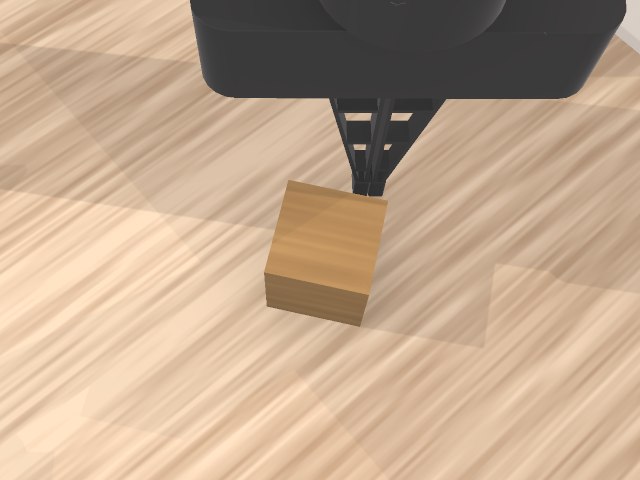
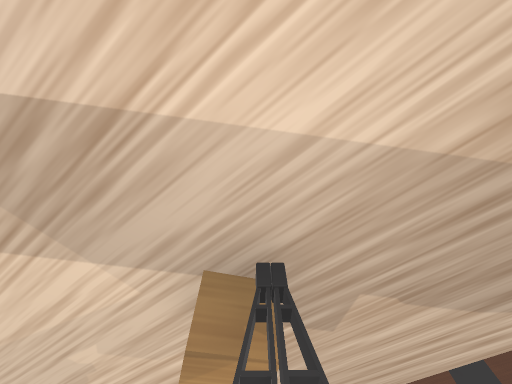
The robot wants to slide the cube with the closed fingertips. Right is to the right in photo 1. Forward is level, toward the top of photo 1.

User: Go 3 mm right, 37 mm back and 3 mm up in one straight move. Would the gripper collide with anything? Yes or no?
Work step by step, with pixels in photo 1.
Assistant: Path of the gripper's tip: [367, 184] to [376, 253]
Height above the table: 13 mm to 16 mm
After 16 mm, a finger hits the cube at [358, 225].
Answer: Yes
